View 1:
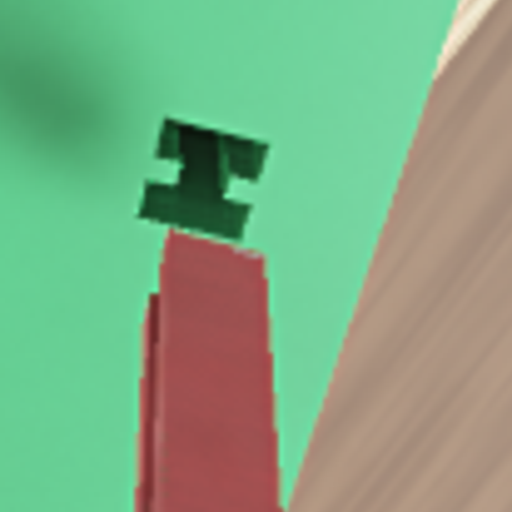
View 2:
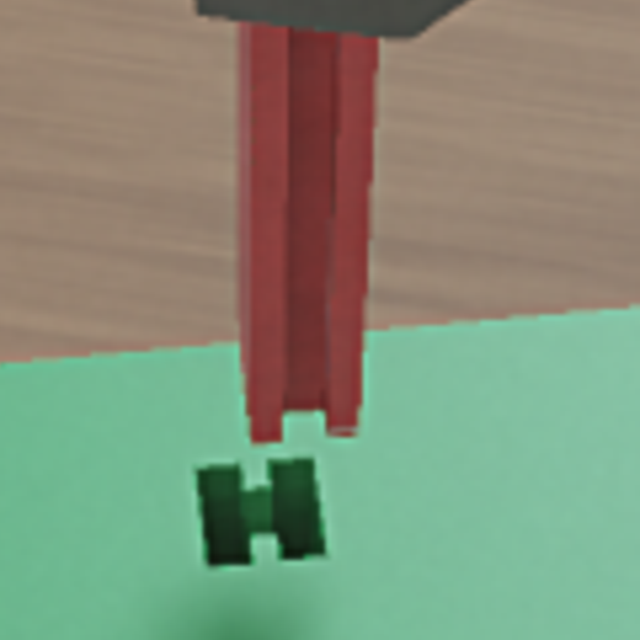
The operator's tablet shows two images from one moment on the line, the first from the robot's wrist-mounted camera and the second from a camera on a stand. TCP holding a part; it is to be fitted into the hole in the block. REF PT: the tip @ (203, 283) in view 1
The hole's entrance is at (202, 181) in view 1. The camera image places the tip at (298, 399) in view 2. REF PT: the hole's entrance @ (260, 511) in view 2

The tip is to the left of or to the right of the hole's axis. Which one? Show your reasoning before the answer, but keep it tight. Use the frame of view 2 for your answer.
Tip at (298, 399), hole at (260, 511)
Gap along the axis ≈ 13.8 mm
Pushed straight in, it lands at (297, 505)
Its miss has a component of 36.8 px right
Scale that way ≈ 13.17 px/mm
Offset = 36.8 / 13.17 = 2.8 mm
So: right
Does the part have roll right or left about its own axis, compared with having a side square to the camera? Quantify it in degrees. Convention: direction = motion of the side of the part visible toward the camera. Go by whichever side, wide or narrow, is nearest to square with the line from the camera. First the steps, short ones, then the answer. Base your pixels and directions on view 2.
Across its tip, its midline runs from (252, 403) to (345, 394)
Square to the camera, that would run from (251, 398) to (345, 399)
So it's rolled about 8° right
So: 8° right
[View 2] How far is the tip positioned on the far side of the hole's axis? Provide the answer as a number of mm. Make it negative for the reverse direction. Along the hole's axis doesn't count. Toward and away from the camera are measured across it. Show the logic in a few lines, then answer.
View 2: tip at (298, 399), hole at (260, 511)
View 1: tip at (203, 283), hole at (202, 181)
Let g be the gap along the axis, d the offset away from view 2's camera, and s the offset to the right in view 2
s ≈ 2.8 mm
In view 2 it looks 8.1 mm out along the axis: 0.56 g + 0.83 d - 0.01 s = 8.1
In view 1 it looks -0.9 mm across the axis (right is positive): 0.88 d - 0.47 s = -0.9
Solving: g = 13.8 mm, d = 0.5 mm
So: 0.5
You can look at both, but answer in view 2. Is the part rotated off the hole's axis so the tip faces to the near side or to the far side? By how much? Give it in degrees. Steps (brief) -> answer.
Tip at (298, 399)
30 mm back along its center line: (304, 147)
If it were straight, that would be at (302, 131)
The difference has a component of 15.8 px to the near side
At about 11.57 px/mm, that's 15.8 / 11.57 = 1.4 mm
Its back end leans asin(1.4 / 30) = 3° that way, so its tip points to the far side
So: 3° to the far side
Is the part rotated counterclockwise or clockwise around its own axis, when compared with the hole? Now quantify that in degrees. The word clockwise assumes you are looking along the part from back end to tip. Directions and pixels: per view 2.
0°
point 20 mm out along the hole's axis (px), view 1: (214, 285)
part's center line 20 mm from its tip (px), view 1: (204, 400)
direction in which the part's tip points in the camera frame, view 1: [-0.01, -0.59, 0.81]
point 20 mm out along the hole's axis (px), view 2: (260, 353)
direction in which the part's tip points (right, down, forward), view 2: [-0.04, 0.60, 0.80]
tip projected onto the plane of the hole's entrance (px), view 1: (196, 212)
